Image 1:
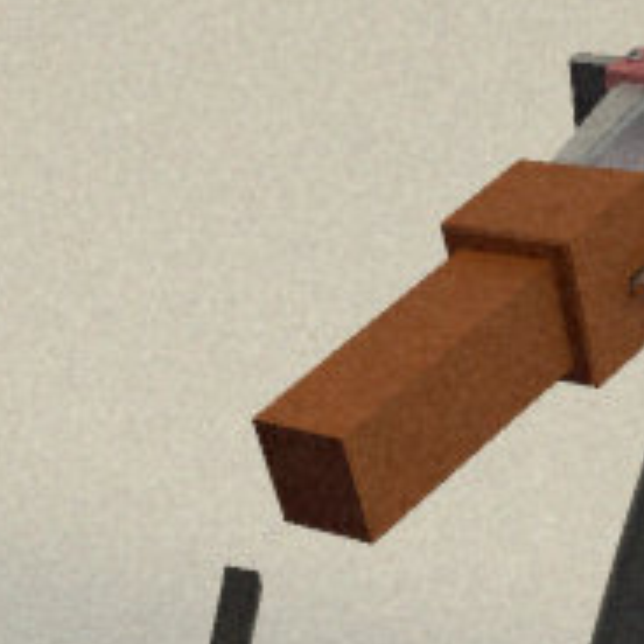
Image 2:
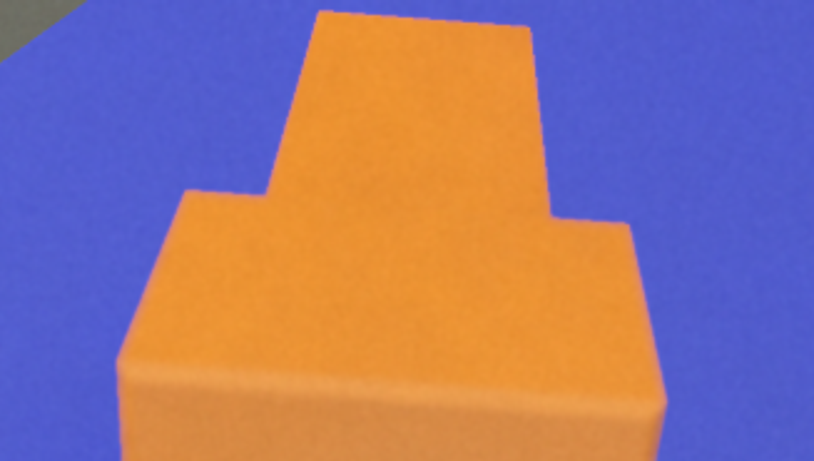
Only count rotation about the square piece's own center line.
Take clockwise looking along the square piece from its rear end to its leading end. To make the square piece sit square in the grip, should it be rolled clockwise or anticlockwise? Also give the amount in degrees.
Anticlockwise, 3.4°
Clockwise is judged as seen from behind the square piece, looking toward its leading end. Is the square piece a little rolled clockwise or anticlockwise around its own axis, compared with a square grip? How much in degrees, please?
Clockwise, 3.4°
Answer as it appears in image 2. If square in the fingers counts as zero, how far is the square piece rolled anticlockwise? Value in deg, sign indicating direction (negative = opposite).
-3.4
